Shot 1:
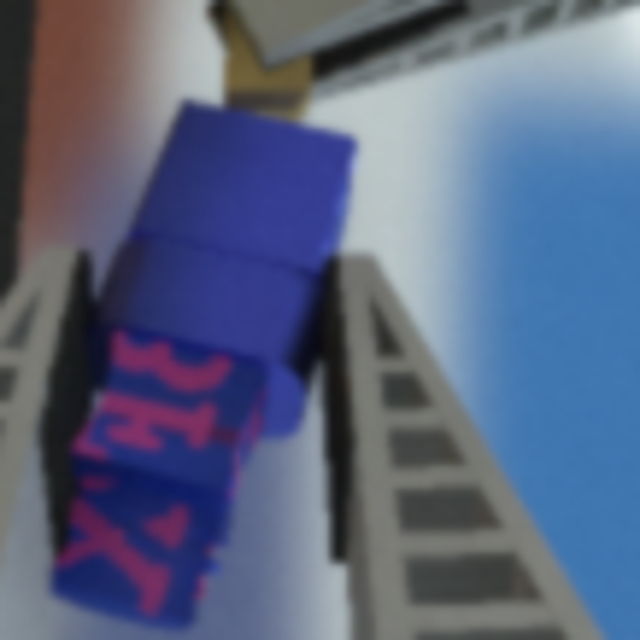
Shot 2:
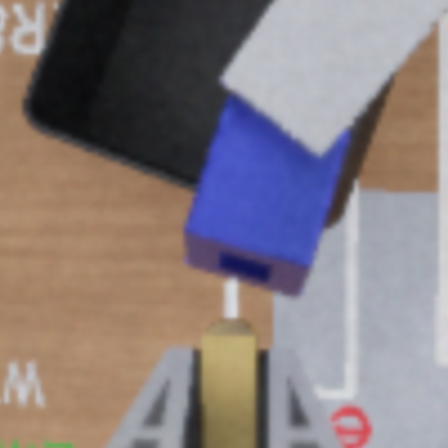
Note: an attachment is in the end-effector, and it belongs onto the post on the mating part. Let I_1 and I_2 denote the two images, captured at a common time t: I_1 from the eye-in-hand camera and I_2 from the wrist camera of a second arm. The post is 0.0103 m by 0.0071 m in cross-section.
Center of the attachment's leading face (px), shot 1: (265, 164)
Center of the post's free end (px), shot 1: (266, 116)
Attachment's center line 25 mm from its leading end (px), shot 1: (207, 337)
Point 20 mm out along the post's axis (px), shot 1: (265, 273)
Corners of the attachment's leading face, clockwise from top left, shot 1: (180, 95), (359, 134), (345, 229), (180, 192)
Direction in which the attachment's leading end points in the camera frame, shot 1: [0.23, -0.65, 0.72]
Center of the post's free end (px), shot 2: (230, 320)
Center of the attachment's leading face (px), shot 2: (244, 267)
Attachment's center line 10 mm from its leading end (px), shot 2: (265, 200)
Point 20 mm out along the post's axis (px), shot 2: (230, 174)
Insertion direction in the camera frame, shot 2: [0.00, 1.00, -0.07]
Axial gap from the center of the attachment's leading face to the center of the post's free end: 7.2 mm
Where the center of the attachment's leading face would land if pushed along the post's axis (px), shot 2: (244, 320)
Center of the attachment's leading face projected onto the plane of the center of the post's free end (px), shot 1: (266, 109)
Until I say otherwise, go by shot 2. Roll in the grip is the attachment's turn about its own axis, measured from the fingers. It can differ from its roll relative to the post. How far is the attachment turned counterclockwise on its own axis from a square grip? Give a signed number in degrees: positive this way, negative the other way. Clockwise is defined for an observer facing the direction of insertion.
-2
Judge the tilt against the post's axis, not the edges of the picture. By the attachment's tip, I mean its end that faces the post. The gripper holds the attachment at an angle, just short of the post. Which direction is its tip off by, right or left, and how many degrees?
Left, 17 degrees
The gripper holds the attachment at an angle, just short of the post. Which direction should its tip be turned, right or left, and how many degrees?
Right, 17 degrees
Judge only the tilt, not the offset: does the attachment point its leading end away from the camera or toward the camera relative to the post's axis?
Toward
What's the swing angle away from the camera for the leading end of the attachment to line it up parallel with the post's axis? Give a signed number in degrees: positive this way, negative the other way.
+14
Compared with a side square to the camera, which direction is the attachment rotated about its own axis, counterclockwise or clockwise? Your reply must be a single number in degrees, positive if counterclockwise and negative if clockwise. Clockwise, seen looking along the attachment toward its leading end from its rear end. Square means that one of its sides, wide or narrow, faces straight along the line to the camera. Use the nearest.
-2
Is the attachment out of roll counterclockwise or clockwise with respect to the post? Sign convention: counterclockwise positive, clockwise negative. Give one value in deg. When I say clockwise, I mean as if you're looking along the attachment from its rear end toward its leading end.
+1
